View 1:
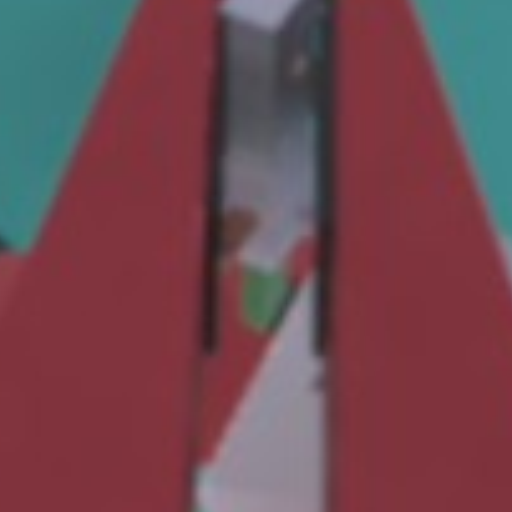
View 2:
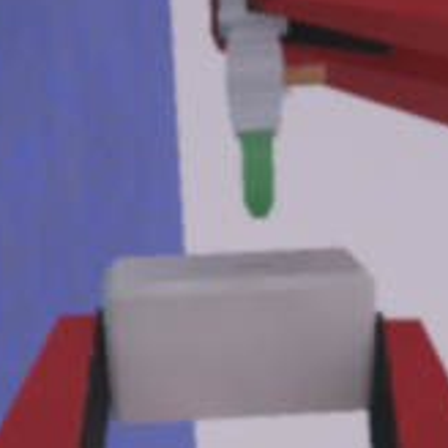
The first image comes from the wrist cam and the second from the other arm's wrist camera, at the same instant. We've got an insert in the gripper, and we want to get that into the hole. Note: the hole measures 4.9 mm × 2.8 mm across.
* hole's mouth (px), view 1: (332, 372)
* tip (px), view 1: (262, 322)
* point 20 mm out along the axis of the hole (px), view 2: (248, 113)
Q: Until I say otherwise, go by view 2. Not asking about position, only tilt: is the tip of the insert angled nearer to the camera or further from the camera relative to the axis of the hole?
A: nearer
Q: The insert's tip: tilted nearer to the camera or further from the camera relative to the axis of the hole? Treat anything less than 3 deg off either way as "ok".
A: nearer
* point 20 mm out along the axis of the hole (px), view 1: (264, 213)
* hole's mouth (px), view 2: (251, 266)
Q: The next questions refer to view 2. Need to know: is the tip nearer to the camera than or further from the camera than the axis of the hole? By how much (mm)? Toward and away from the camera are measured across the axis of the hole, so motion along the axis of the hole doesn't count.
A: nearer, 4 mm
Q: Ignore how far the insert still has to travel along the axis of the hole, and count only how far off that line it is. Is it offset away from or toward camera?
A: Toward
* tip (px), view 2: (259, 218)
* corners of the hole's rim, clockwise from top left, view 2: (233, 264), (267, 263), (269, 267), (235, 269)
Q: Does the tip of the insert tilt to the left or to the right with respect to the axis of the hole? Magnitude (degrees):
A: right, 1 deg
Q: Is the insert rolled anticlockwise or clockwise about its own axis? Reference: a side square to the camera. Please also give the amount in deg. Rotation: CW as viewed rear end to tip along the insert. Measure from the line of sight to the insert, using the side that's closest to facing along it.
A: Can't tell exactly from this view: somewhere between 16 deg clockwise and 25 deg anticlockwise. I'd look again from closer, or from another side.
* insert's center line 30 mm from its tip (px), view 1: (270, 84)
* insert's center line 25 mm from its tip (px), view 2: (252, 25)
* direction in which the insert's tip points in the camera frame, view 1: [-0.01, 0.59, 0.81]
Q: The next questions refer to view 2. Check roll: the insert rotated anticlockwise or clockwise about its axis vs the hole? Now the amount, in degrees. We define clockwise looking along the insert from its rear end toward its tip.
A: Hard to tell from this view: probably between 12 deg clockwise and 18 deg anticlockwise. I'd look again from closer, or from another side.
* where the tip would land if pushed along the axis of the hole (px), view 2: (260, 272)
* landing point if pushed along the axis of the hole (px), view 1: (287, 376)
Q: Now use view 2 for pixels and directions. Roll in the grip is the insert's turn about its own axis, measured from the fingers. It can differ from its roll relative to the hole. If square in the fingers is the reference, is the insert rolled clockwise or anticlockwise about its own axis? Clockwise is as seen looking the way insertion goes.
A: clockwise
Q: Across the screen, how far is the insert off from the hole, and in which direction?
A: 1 mm to the right
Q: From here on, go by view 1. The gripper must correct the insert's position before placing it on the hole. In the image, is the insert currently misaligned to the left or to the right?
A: To the left
